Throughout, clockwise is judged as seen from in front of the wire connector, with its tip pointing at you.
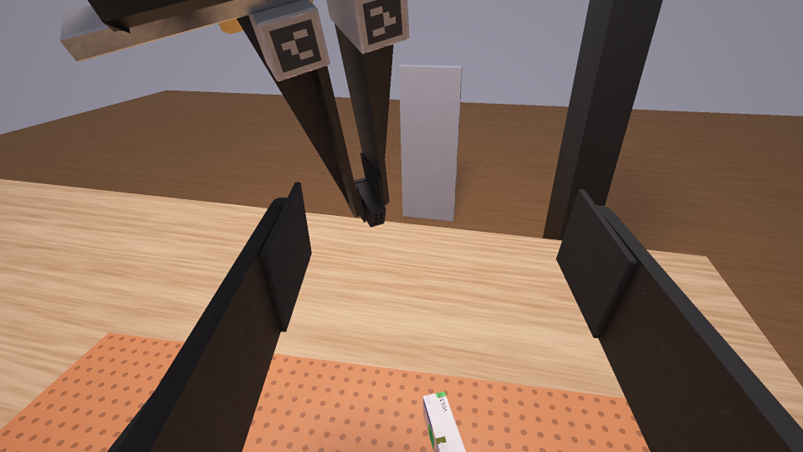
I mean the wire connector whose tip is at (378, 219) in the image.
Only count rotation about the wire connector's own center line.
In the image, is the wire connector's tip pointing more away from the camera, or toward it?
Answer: Toward
